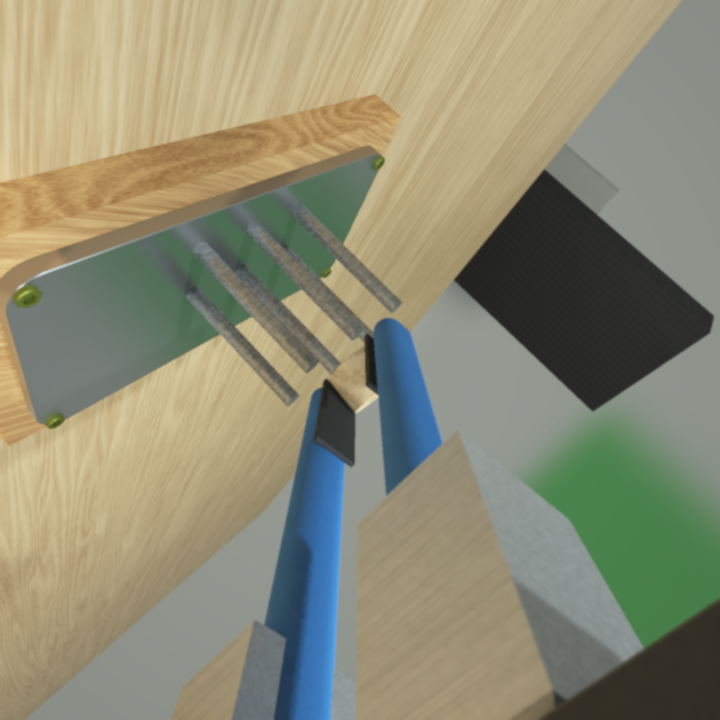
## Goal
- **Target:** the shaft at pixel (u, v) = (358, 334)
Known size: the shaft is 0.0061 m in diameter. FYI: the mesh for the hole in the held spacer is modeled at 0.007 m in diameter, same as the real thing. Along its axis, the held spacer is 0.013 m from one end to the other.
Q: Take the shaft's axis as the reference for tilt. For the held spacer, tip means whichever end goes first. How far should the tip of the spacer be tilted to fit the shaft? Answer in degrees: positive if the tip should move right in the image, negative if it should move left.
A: -5°

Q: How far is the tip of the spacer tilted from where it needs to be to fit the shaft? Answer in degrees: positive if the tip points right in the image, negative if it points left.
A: +5°

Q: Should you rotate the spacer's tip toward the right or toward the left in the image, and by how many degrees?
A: Toward the left, 5°

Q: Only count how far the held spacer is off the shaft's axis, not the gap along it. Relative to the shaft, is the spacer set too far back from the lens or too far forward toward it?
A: Too far forward toward the lens, 24.8 mm.

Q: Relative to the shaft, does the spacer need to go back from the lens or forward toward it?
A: Back from the lens, 24.8 mm.

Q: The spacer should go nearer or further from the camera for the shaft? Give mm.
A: Further, 24.8 mm.

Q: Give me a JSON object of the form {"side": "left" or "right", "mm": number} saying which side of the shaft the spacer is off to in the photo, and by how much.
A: {"side": "left", "mm": 7.8}

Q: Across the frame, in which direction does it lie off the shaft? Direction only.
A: left

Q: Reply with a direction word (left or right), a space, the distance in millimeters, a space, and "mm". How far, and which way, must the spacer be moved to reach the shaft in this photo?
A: right 7.8 mm
